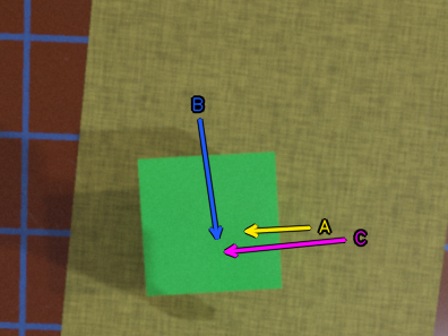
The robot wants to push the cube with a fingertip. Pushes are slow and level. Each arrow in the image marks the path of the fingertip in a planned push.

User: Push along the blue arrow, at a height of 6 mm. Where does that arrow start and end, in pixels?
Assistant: From (200, 120) to (217, 237)

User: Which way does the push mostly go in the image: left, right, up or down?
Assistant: down

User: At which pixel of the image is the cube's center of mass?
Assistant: (214, 228)

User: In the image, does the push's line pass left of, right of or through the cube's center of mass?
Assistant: Through it

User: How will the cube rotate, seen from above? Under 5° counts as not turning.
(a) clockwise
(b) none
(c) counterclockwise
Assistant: b
